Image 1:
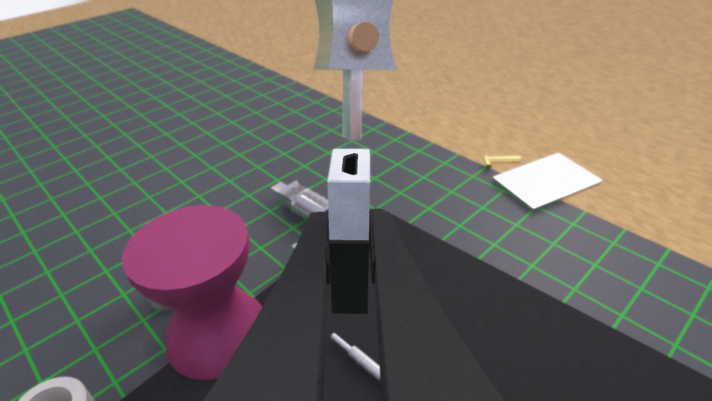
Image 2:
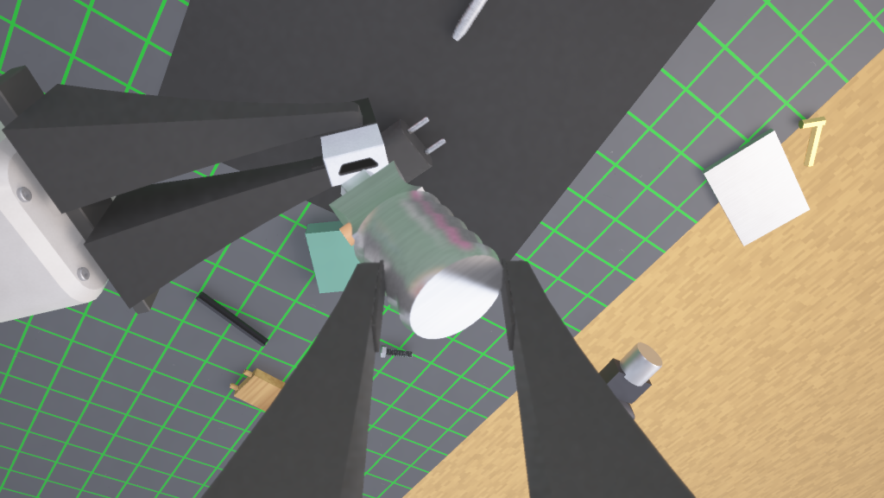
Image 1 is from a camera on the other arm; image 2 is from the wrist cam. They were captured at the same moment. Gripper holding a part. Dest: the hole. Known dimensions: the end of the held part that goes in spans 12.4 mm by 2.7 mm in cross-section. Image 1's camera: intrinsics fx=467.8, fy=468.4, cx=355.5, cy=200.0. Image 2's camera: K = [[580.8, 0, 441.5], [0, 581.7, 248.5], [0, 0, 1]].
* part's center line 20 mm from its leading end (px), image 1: x=351, y=57
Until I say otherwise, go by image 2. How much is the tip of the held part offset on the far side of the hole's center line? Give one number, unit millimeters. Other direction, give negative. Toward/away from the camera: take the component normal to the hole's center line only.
0.5
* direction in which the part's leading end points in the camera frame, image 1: [-0.01, 0.97, 0.26]
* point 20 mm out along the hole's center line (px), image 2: x=364, y=194
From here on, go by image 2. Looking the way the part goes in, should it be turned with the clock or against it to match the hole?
With it
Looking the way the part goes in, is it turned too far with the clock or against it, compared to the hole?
Against it
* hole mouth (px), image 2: x=357, y=166
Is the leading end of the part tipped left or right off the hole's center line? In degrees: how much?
15° left
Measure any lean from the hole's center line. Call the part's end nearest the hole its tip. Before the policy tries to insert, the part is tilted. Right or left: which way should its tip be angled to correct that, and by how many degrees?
Right, 15 degrees
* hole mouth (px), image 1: x=350, y=163
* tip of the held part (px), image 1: x=350, y=138
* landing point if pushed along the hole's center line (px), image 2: x=352, y=168
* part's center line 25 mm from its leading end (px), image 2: x=383, y=213
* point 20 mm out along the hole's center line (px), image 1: x=349, y=90
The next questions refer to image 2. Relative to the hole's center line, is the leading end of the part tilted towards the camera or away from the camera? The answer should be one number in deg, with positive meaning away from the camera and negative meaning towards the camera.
0
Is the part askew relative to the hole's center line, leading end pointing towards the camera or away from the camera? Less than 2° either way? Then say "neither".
neither
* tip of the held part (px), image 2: x=354, y=179
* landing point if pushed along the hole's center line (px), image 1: x=351, y=166
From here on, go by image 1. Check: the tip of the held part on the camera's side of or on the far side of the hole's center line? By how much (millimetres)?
2.0 mm to the camera's side
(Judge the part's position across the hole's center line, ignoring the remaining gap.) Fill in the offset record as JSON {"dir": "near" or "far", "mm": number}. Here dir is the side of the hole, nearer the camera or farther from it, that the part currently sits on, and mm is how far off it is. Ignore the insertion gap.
{"dir": "near", "mm": 2.0}
